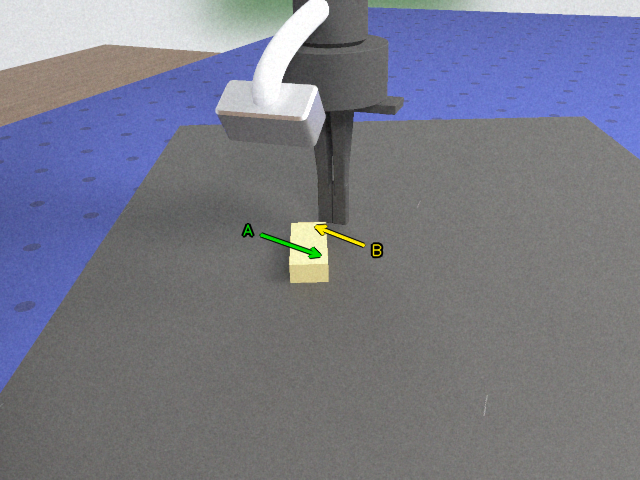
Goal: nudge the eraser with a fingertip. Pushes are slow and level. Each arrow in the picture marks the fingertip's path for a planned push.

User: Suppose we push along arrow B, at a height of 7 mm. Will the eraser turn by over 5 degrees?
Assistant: Yes
